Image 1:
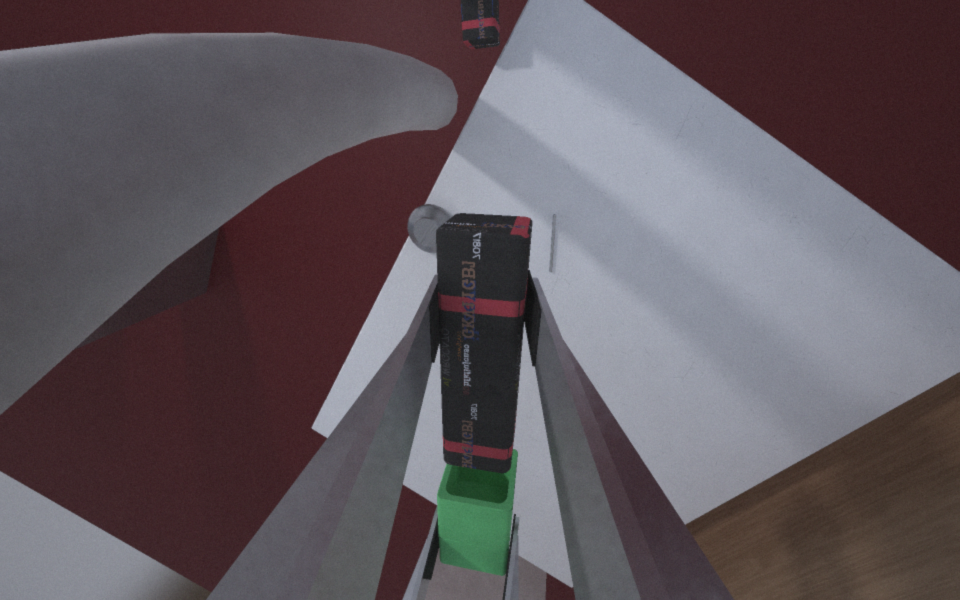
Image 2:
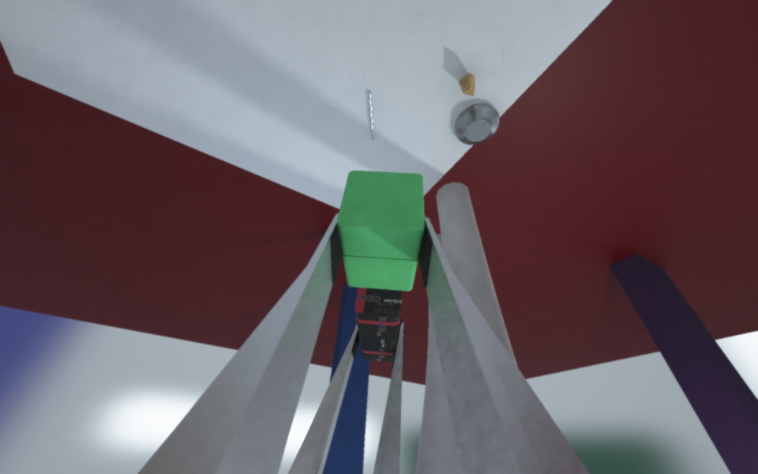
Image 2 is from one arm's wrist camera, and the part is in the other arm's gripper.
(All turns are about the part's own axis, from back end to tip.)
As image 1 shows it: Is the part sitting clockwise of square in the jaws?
Yes
